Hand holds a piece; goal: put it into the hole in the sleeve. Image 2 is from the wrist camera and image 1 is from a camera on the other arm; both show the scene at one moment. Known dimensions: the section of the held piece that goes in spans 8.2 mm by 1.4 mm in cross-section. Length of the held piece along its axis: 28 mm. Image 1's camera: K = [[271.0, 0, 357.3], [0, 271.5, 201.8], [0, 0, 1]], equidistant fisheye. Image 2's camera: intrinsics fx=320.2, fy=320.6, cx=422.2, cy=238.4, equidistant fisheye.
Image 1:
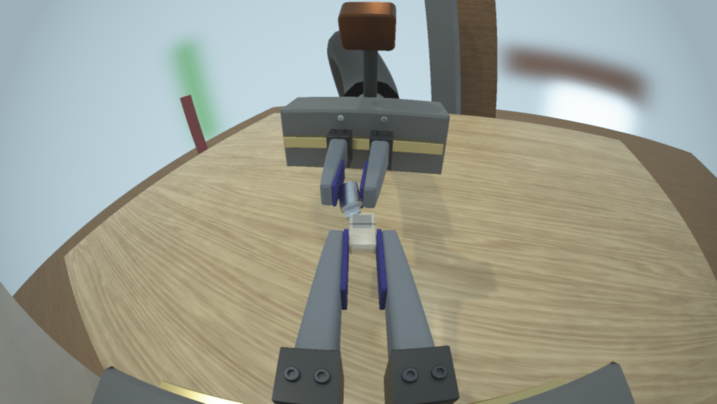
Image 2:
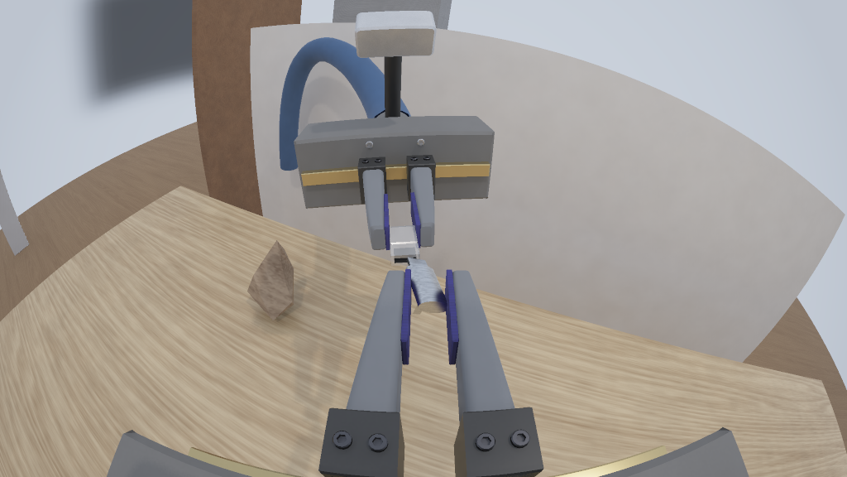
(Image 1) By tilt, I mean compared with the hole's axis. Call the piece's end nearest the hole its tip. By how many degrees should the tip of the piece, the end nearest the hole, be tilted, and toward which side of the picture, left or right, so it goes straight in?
8° to the left

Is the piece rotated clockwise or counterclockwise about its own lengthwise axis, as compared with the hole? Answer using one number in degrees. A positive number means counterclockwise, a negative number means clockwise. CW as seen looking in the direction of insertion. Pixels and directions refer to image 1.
-22

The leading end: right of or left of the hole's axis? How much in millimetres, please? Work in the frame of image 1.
left, 4.4 mm

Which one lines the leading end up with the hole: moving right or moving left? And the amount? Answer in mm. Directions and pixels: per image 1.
right, 4.4 mm

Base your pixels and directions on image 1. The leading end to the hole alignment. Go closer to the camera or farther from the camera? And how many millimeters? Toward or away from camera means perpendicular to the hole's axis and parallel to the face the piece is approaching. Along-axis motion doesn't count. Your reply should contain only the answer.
farther, 0.3 mm

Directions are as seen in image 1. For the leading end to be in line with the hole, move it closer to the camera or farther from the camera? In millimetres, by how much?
farther, 0.3 mm

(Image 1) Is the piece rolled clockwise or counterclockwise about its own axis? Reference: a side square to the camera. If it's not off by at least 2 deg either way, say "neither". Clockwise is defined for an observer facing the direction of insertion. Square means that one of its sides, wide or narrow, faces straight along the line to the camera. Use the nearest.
clockwise

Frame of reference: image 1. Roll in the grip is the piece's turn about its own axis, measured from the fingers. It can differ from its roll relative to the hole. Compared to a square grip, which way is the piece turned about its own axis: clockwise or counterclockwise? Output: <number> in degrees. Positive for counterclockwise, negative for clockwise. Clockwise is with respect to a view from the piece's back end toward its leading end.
-22
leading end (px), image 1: (353, 215)
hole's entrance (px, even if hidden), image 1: (362, 217)
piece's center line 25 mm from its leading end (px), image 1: (347, 189)
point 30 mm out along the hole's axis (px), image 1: (361, 185)
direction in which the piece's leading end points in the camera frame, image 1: [0.14, 0.57, -0.81]
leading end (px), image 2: (415, 259)
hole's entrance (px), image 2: (405, 260)
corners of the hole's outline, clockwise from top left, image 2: (394, 258), (416, 257), (416, 261), (394, 263)
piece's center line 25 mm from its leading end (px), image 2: (431, 301)
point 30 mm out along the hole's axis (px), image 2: (411, 312)
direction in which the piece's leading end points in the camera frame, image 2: [-0.25, -0.55, 0.80]
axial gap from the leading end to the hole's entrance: 0.7 mm
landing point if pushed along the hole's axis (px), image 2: (415, 258)
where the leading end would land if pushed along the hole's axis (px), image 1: (353, 216)
